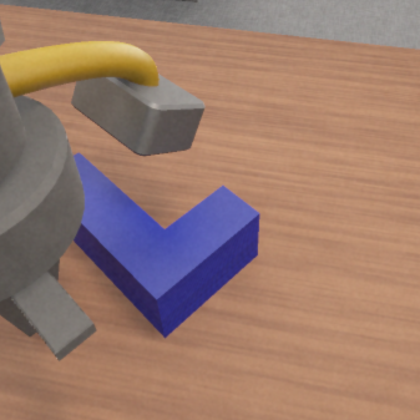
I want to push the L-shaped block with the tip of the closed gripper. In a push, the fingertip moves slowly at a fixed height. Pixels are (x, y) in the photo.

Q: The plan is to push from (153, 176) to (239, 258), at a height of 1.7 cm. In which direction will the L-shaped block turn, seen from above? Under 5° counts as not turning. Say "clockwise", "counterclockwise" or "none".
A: clockwise
